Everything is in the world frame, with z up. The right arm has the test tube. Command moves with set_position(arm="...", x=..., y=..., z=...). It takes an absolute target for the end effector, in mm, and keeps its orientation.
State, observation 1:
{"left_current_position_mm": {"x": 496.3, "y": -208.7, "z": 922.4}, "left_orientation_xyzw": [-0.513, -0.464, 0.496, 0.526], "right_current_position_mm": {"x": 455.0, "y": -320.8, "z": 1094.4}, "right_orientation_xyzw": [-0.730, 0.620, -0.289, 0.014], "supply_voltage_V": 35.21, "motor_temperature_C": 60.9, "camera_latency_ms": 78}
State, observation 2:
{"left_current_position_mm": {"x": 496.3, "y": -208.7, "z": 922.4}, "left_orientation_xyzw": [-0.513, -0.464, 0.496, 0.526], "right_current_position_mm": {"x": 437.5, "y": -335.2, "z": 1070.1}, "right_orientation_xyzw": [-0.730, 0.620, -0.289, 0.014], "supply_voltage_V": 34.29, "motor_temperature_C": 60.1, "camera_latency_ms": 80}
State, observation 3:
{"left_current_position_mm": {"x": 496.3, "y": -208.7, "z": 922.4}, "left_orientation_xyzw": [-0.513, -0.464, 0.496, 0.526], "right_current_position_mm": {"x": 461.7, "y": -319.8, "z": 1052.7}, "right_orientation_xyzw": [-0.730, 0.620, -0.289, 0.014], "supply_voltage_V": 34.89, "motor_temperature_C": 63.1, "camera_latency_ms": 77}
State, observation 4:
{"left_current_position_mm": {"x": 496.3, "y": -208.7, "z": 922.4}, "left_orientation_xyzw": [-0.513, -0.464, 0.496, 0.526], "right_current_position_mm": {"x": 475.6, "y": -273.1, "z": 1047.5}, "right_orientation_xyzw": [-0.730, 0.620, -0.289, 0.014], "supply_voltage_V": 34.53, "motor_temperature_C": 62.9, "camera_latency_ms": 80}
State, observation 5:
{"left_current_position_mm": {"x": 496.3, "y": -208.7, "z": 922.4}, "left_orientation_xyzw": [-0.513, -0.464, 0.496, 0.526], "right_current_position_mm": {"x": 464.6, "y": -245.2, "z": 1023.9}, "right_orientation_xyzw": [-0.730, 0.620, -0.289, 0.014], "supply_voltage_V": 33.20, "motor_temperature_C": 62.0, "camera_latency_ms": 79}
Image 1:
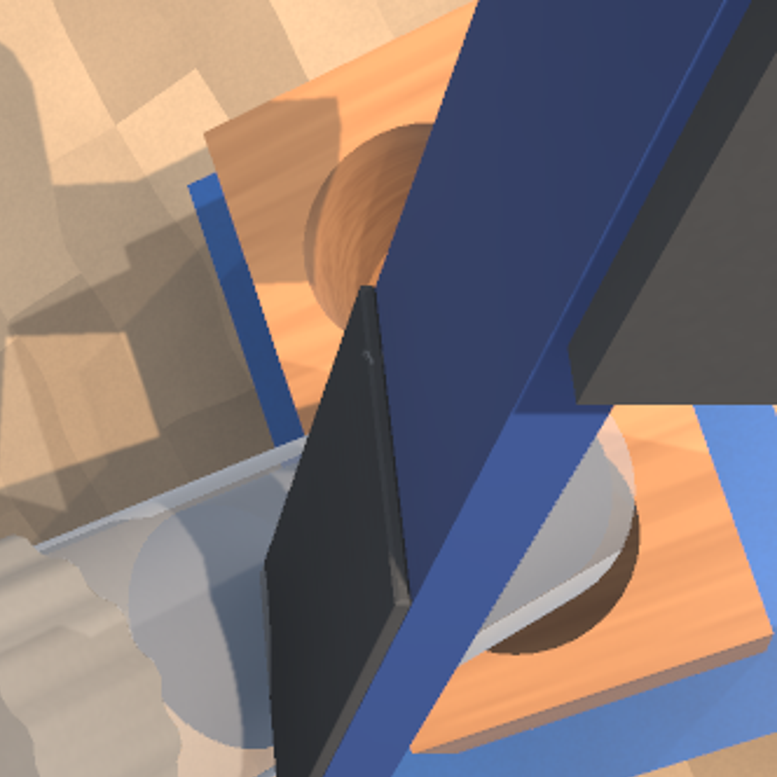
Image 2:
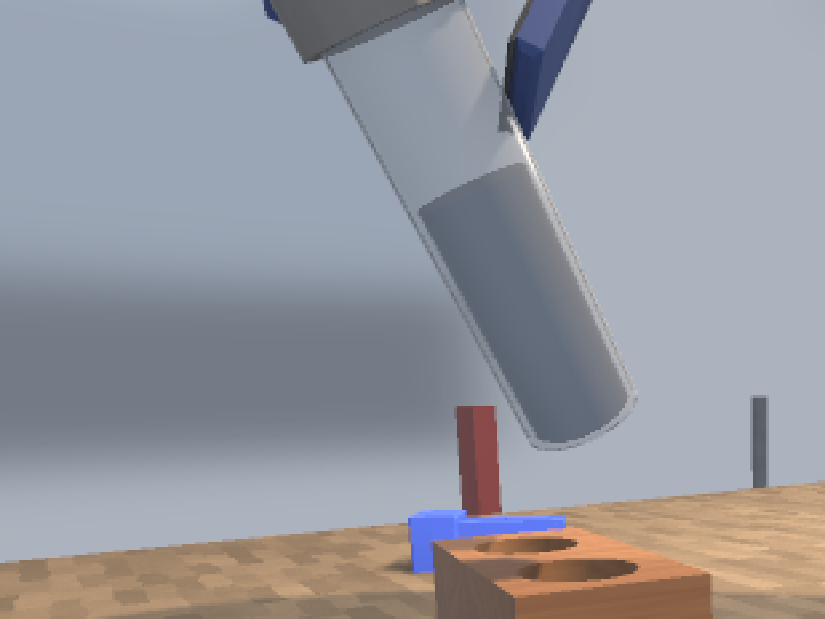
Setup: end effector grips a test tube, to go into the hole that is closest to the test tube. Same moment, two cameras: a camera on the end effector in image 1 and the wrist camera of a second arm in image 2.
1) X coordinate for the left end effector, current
496.3 mm

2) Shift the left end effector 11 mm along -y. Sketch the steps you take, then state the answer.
Now at {"x": 496.3, "y": -208.7, "z": 922.4}
Move by {"x": 0.0, "y": -11.0, "z": 0.0}
x: 496.3 + 0.0 = 496.3
y: -208.7 - 11.0 = -219.7
z: 922.4 + 0.0 = 922.4
=> set_position(arm="left", x=496.3, y=-219.7, z=922.4)
